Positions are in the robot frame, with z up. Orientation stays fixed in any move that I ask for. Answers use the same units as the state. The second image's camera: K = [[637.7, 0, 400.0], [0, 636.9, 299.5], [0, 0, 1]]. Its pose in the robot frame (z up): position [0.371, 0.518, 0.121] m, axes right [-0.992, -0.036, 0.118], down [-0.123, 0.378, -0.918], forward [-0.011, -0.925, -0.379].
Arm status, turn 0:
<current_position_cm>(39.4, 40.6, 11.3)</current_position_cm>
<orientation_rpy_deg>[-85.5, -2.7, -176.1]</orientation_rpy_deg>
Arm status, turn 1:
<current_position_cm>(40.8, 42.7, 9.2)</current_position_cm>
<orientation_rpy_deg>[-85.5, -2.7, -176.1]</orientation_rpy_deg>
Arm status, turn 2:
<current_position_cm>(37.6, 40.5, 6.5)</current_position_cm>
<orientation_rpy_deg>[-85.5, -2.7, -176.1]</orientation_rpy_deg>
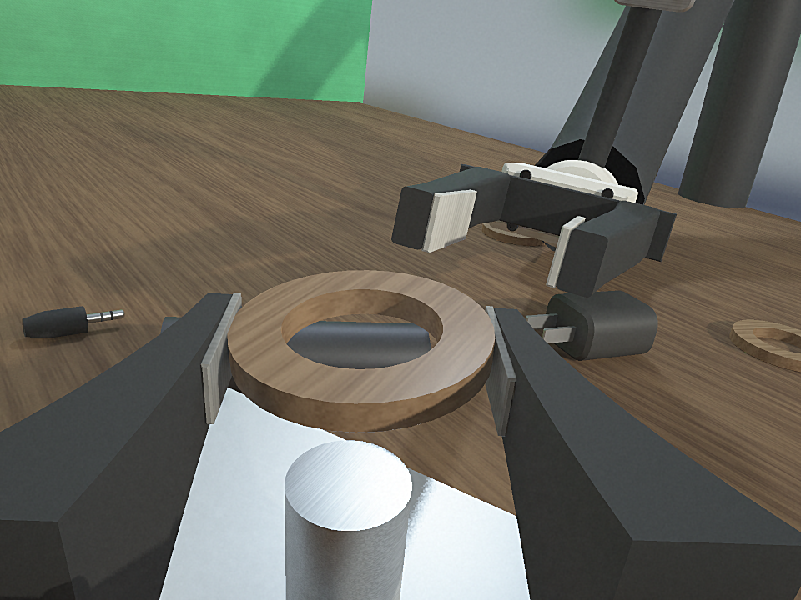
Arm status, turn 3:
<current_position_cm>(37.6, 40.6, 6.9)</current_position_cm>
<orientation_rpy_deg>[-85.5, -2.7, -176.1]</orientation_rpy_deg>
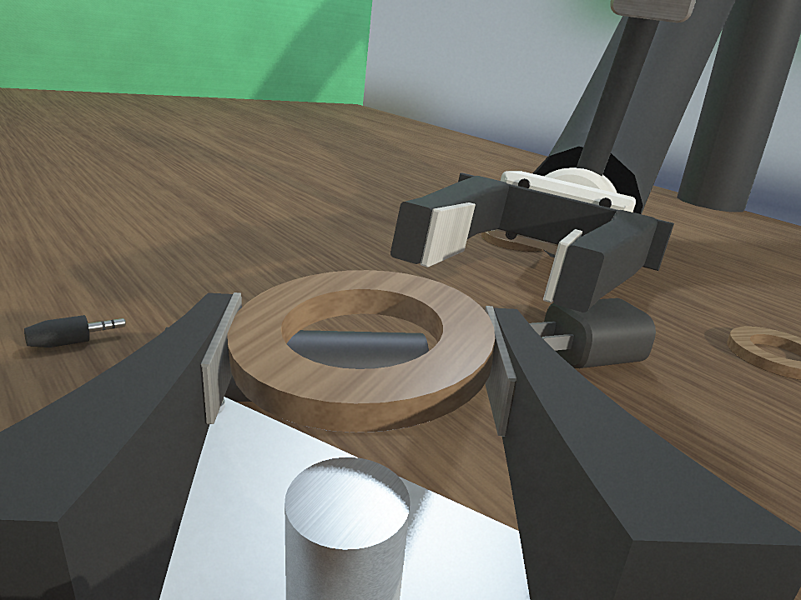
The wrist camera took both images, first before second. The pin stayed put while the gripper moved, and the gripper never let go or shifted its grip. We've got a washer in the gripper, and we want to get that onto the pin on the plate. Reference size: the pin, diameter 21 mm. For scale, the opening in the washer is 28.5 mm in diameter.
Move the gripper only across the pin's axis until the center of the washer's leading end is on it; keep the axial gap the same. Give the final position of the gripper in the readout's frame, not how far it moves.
(37.6, 42.4, 6.8)

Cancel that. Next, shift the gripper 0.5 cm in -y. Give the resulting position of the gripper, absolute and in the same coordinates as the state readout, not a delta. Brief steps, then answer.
Now at (37.6, 40.6, 6.9)
Move by (0.0, -0.5, 0.0)
x: 37.6 + 0.0 = 37.6
y: 40.6 - 0.5 = 40.1
z: 6.9 + 0.0 = 6.9
Answer: (37.6, 40.1, 6.9)

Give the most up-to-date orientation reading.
[-85.5, -2.7, -176.1]
